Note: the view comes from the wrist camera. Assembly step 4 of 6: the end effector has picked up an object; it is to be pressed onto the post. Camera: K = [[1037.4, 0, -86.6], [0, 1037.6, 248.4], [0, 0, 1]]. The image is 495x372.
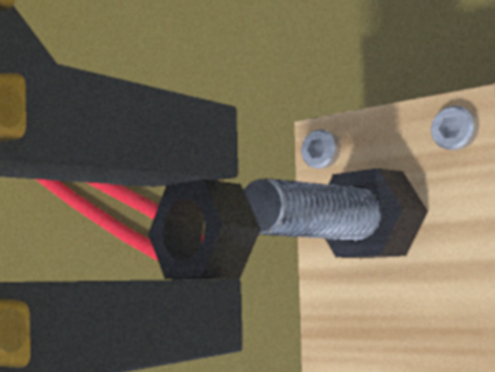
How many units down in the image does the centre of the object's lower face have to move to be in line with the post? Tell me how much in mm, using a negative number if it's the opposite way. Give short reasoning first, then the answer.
Leading end at [222, 233], post at [259, 206]
Gap along the axis ≈ 5.2 mm
Pushed straight on, it lands at [248, 235]
Its miss has a component of 29.5 px down in the image
Scale that way ≈ 7.25 px/mm
Offset = 29.5 / 7.25 = 4.1 mm
=> -4.1
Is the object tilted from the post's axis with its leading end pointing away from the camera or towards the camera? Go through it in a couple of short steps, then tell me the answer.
If it were straight, the object would be seen about 41° from end-on
It's seen about 48° from end-on
Its rear end leans 48 - 41 = 7° away from the camera, so its leading end points towards the camera
=> towards
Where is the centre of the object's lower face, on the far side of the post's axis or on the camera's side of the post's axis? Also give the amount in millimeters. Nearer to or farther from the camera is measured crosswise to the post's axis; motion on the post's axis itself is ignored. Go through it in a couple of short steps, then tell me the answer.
Leading end at [222, 233], post at [259, 206]
Gap along the axis ≈ 5.2 mm
Pushed straight on, it lands at [248, 235]
Its miss has a component of 8.9 px away from the camera
Scale that way ≈ 5.91 px/mm
Offset = 8.9 / 5.91 = 1.5 mm
=> far side, 1.5 mm
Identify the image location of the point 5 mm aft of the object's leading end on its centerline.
[193, 230]
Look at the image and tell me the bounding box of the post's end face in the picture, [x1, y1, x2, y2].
[237, 178, 282, 234]
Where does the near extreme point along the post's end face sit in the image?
[282, 207]
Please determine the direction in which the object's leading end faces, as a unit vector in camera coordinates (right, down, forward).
[0.90, 0.07, 0.44]
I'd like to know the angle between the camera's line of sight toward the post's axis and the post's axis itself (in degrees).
39°
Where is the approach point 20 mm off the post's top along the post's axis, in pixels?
[155, 198]
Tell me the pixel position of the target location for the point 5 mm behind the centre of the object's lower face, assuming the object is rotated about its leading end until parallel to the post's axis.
[197, 232]
